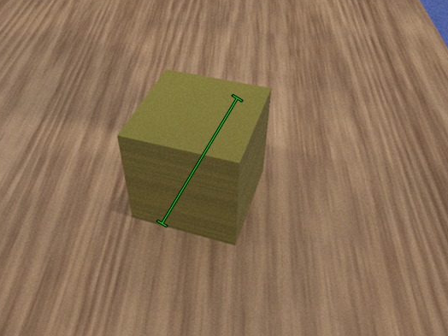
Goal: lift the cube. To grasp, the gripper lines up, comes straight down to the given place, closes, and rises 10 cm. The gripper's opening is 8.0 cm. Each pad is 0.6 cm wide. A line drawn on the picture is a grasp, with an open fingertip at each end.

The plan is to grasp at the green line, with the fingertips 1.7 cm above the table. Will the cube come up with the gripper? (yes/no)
yes
